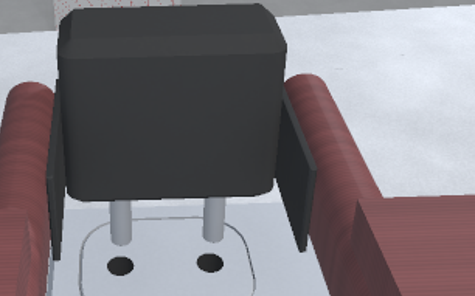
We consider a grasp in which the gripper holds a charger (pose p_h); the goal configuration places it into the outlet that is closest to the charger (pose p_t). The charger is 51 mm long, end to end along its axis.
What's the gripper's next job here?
It's lined up and straight, so push it straight in.
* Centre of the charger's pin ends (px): [167, 238]
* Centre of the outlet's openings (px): [165, 264]
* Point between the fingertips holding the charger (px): [167, 113]
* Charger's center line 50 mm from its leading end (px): [169, 23]
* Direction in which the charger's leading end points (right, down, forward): [0.01, 0.87, 0.49]
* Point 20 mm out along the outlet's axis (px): [166, 190]
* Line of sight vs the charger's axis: 47°

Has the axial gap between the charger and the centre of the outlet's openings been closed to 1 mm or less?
No
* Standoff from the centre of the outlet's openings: 7.0 mm
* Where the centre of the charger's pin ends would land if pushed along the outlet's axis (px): [167, 263]
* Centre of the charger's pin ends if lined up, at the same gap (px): [165, 239]
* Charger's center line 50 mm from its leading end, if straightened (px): [169, 23]
